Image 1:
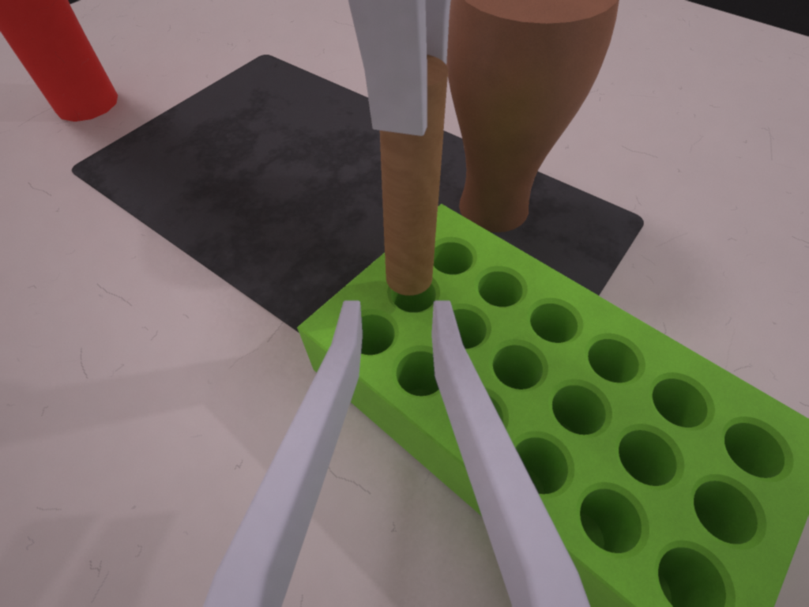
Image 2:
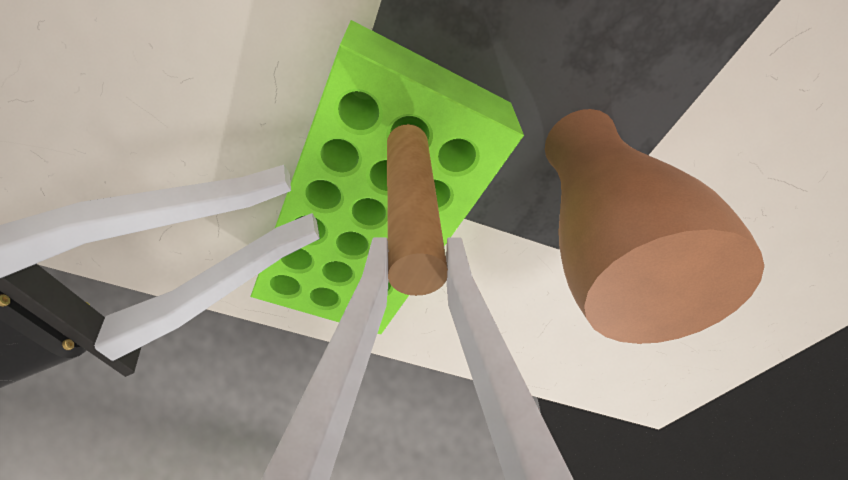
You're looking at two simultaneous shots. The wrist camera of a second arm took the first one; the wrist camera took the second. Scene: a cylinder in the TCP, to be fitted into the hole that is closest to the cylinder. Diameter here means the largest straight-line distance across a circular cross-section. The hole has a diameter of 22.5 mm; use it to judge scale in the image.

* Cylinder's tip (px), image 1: (409, 277)
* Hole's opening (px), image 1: (413, 291)
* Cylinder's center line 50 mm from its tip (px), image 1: (410, 194)
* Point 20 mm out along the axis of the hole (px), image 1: (413, 266)
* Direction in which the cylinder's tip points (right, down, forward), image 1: [0.00, 0.61, 0.79]
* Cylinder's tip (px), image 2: (407, 143)
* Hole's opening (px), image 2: (409, 136)
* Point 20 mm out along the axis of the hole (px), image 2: (409, 153)
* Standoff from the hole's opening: 13 mm
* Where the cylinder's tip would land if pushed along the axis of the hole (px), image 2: (407, 132)
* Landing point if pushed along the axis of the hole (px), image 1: (409, 292)

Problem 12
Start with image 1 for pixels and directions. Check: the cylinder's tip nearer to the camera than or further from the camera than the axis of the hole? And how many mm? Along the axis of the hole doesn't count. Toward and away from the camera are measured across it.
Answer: Nearer, 1 mm

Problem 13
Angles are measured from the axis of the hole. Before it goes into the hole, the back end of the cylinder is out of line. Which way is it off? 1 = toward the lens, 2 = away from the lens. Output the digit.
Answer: 2

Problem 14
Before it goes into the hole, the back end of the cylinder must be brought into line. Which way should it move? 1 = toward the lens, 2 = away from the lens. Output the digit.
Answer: 1

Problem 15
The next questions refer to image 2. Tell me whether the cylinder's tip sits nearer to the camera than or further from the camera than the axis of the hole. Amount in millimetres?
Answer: Nearer, 2 mm

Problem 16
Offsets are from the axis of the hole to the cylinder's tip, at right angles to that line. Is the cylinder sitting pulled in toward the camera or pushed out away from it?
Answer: Pulled in toward the camera, 2 mm.
